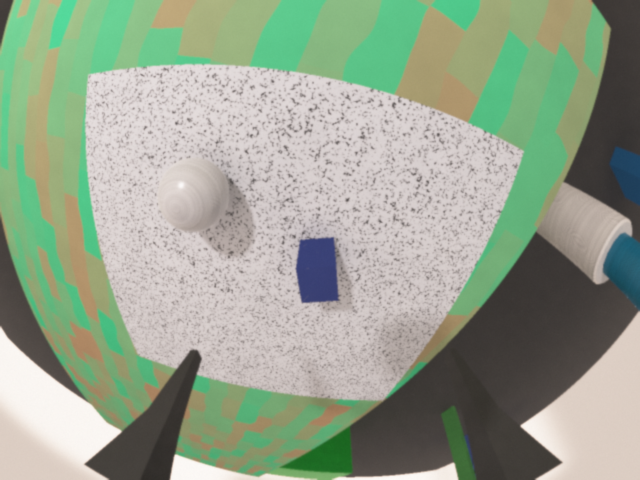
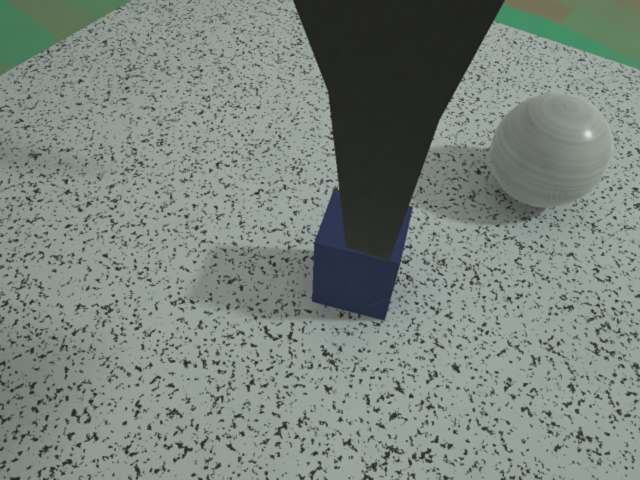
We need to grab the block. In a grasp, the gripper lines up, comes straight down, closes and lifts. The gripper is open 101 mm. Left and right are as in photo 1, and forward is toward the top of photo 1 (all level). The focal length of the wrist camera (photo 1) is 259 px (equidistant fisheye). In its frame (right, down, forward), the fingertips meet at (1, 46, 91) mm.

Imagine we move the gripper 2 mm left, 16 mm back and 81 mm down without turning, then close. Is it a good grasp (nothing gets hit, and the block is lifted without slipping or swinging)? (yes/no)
yes

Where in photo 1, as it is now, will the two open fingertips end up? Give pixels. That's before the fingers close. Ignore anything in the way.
(245, 272) and (394, 271)

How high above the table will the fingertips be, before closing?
15 mm

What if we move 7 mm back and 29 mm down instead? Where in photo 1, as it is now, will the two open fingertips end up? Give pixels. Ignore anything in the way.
(222, 318) and (423, 317)

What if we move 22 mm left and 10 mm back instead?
(165, 359) and (390, 371)
